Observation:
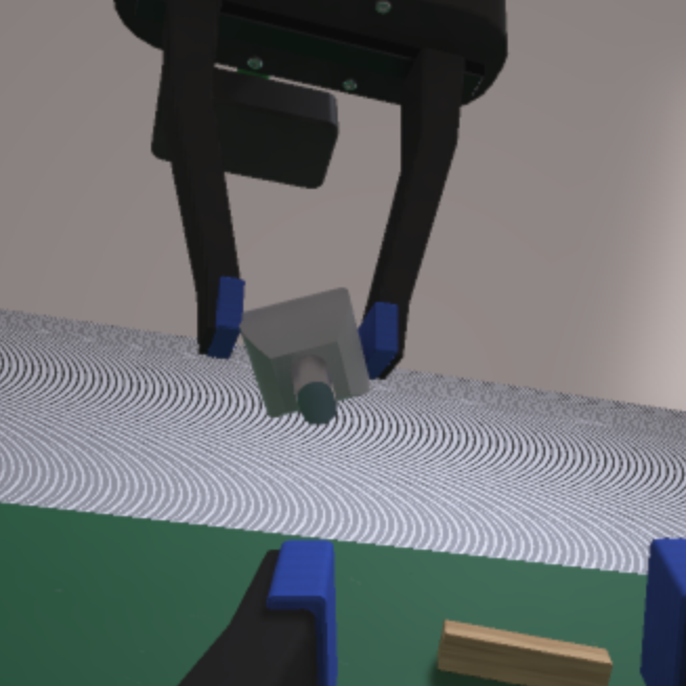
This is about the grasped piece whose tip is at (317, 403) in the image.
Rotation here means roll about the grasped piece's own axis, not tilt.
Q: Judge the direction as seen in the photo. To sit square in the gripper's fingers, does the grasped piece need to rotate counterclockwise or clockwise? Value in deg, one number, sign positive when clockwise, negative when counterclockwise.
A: 26
